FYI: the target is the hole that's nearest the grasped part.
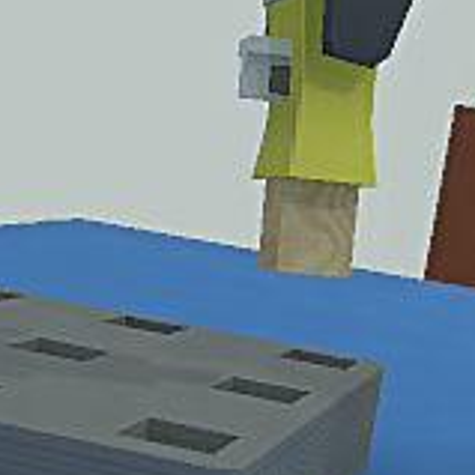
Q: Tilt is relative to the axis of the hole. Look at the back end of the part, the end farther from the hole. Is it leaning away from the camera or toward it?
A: Away

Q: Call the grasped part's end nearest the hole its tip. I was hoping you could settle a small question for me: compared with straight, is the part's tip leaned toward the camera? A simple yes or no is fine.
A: Yes

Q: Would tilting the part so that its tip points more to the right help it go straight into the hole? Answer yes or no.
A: no

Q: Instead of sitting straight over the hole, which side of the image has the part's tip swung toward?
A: Right

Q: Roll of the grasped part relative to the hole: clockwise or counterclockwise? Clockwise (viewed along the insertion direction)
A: counterclockwise

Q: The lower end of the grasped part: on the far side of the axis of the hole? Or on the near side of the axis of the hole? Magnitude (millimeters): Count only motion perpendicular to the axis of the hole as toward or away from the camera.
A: Can't tell exactly from this view: probably between 3.0 mm to the near side and 11.0 mm to the far side. A closer look or another angle would help.

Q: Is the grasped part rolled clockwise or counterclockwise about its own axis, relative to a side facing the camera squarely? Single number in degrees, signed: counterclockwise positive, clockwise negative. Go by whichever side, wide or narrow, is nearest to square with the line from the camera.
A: 16
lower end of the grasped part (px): (303, 272)
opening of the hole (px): (261, 390)
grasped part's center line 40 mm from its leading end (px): (322, 71)
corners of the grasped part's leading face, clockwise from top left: (259, 267), (326, 274), (347, 277), (277, 271)
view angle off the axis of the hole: 80 degrees
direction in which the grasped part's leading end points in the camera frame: [-0.10, 0.97, 0.20]
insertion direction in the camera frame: [-0.16, 0.95, 0.27]
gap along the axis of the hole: 24.0 mm
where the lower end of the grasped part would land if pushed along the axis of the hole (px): (285, 386)
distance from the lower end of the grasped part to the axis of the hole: 10.0 mm
